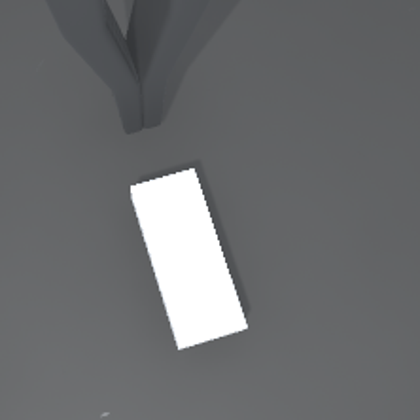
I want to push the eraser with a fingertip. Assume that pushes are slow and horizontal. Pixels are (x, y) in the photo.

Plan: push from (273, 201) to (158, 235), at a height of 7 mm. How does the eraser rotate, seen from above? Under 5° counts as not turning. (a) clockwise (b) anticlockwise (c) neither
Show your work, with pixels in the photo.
In the photo, it goes mostly left.
The center of mass is at (186, 259).
The push's line passes above the center of mass.
Pushing left, above the center of mass, turns it counterclockwise.
Answer: b
